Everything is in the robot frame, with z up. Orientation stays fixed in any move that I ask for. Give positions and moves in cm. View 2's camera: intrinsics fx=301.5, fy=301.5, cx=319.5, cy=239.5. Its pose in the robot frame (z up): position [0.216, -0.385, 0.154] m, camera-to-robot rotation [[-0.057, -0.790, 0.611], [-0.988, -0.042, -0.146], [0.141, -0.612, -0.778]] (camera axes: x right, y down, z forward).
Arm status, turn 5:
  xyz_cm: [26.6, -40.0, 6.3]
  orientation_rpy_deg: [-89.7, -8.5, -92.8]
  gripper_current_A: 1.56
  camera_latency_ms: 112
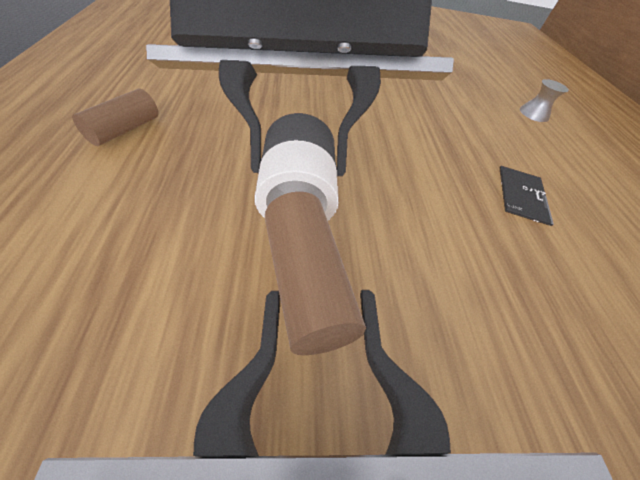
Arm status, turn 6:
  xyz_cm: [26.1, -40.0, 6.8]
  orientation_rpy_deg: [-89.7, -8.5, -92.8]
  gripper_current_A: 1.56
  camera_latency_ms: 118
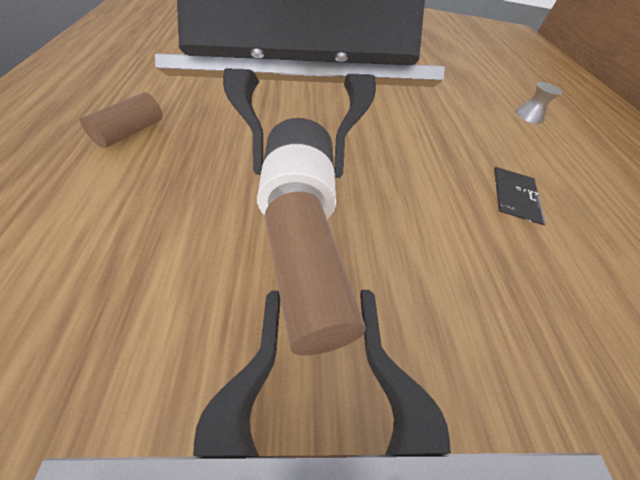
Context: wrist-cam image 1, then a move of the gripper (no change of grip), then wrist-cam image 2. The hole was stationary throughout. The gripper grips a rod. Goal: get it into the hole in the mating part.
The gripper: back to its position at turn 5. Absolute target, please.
[26.6, -40.0, 6.3]
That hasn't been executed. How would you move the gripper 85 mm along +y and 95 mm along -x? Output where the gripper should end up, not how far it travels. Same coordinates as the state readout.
[16.6, -31.5, 6.8]
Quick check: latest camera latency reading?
118 ms
